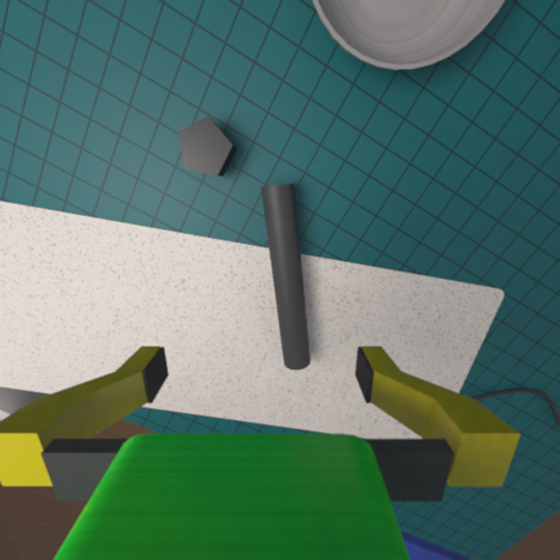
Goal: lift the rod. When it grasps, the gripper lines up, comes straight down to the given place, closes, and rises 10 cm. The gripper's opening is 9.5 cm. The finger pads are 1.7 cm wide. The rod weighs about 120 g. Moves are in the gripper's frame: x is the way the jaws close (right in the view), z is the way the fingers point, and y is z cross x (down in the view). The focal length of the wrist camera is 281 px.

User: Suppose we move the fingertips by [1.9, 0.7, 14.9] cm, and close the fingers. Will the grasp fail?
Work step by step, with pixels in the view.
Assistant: Open fingertips: [242, 279] and [336, 279]
Their height above the table: 1.4 cm
Way in: clear.
The fingers overlap it by 1.6 cm from their tips.
Width at the pads: 3.1 cm
Once gripped, the pads press on it about 5° from head-on.
Weight: about 120 g
Center of mass: [288, 282], 0.3 cm horizontally from the middle of where it's gripped
The pads can hold that.
Answer: No.
